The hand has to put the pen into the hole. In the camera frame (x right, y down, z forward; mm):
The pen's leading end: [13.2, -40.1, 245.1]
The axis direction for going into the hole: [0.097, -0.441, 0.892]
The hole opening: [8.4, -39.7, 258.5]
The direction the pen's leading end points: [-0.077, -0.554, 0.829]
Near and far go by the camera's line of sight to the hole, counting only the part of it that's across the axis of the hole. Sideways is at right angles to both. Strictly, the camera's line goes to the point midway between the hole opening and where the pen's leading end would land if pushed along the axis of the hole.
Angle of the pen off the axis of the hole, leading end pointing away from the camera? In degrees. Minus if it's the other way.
-6
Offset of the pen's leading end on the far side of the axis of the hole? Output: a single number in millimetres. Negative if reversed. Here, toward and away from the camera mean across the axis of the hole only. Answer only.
-7.2
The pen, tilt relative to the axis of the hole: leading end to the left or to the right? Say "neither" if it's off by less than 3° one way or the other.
Left
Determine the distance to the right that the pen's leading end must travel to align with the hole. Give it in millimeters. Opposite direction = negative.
-4.7
